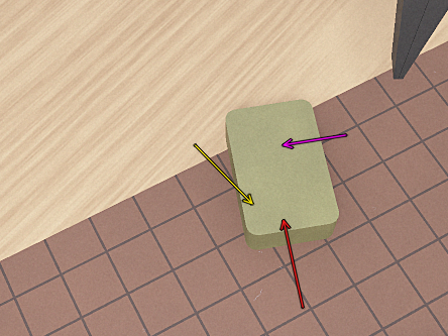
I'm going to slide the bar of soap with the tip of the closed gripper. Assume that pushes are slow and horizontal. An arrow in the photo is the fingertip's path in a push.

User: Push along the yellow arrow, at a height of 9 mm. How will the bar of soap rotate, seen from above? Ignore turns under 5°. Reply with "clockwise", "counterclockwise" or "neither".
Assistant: counterclockwise
